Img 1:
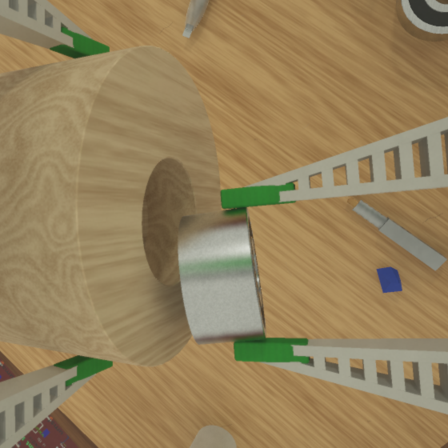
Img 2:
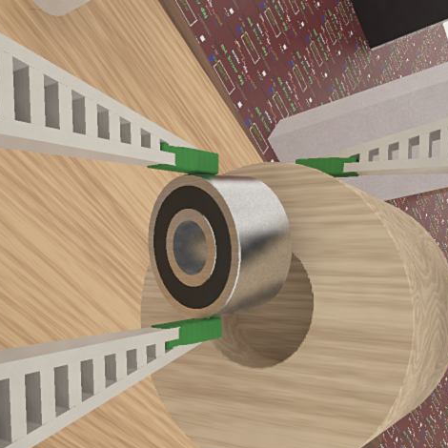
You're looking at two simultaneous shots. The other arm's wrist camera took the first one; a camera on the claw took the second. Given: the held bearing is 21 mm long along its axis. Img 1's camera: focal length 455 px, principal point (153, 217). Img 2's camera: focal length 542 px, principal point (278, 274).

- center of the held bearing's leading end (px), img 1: (192, 279)
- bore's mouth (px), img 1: (173, 221)
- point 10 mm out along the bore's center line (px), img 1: (200, 221)
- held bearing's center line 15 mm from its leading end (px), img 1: (237, 273)
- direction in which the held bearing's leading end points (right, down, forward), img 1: [-0.96, 0.15, 0.24]
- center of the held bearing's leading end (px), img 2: (241, 243)
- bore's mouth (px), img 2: (253, 303)
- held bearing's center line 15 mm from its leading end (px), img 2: (205, 246)
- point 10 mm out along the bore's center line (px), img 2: (237, 303)
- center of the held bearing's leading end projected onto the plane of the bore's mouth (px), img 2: (252, 244)
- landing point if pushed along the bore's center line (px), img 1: (175, 277)

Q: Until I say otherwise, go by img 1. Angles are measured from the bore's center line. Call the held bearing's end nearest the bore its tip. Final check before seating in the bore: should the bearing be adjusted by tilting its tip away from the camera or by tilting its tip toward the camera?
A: It should be adjusted by tilting its tip 13° away from the camera.

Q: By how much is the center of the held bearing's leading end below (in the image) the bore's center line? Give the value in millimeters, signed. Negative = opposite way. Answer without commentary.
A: +19.2

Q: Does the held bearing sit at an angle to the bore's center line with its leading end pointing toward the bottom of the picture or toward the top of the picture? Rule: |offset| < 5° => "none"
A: down

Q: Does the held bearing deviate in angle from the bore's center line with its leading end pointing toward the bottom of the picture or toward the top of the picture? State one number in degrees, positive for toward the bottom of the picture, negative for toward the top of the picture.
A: +10

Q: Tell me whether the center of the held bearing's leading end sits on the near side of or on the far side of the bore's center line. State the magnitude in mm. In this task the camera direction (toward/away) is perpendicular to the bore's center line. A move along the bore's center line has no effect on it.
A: 3.2 mm to the far side
